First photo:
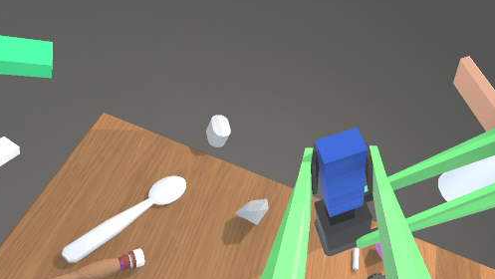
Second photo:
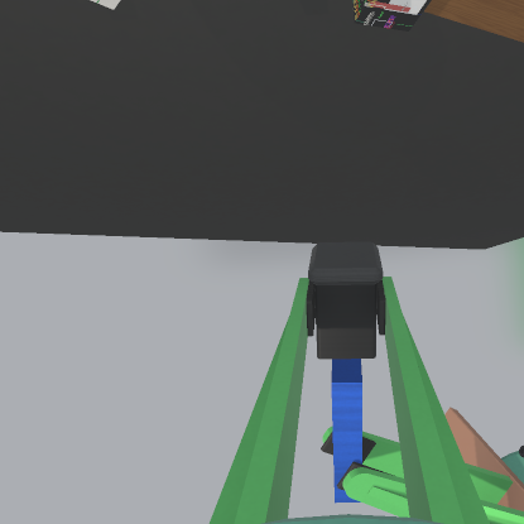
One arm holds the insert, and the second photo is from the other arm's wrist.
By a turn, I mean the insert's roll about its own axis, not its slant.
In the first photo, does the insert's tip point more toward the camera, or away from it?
Away
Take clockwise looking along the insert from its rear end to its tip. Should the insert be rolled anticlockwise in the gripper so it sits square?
No
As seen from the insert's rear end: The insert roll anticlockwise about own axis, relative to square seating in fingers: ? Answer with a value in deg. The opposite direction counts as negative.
19
